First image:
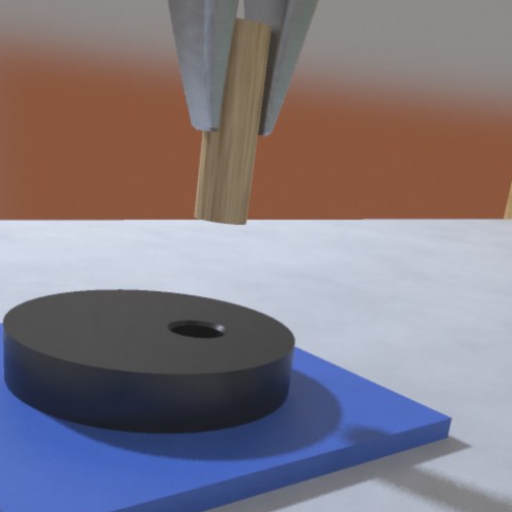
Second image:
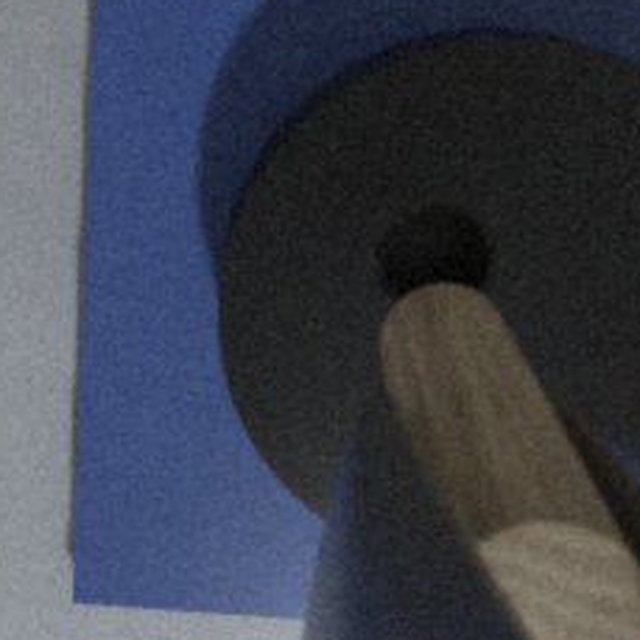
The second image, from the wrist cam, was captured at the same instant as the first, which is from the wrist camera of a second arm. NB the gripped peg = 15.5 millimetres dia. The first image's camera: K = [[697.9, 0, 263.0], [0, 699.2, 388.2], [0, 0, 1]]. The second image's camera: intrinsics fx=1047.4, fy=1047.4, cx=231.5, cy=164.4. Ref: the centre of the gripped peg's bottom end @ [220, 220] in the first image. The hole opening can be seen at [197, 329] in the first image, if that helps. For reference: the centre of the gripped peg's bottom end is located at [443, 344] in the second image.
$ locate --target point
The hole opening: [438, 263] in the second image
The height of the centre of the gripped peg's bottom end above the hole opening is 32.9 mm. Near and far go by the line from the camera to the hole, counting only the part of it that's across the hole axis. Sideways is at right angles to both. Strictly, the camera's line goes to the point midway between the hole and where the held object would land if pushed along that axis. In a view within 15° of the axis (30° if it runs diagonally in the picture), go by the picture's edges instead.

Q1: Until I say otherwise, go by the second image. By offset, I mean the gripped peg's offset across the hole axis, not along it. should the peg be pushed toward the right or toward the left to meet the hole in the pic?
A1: toward the right
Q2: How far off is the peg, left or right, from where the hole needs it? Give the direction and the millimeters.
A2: 4.4 mm left
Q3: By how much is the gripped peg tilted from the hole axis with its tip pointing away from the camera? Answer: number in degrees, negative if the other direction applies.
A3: +1
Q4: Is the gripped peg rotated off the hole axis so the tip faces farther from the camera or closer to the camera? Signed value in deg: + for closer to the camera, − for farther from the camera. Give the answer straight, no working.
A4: -1
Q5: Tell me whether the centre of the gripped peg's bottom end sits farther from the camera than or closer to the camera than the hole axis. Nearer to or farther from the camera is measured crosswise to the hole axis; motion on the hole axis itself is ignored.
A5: Closer
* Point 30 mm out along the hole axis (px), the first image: [205, 230]
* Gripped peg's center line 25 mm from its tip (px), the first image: [230, 130]
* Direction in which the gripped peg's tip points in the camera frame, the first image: [-0.14, 0.93, 0.33]
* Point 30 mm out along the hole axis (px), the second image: [480, 337]
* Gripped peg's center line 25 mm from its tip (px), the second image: [479, 440]
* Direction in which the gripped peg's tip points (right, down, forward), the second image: [0.05, -0.21, 0.98]
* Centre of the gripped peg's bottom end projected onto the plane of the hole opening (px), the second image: [405, 261]
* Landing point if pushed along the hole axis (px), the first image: [211, 327]
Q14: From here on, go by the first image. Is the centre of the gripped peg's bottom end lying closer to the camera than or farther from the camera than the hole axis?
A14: Farther
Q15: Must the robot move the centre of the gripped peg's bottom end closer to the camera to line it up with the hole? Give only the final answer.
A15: Yes
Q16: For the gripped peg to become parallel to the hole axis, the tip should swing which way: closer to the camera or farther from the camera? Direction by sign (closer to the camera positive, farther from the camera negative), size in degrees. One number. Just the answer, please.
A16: -1
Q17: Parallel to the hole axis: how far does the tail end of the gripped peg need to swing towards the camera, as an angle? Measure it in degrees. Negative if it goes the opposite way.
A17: +1
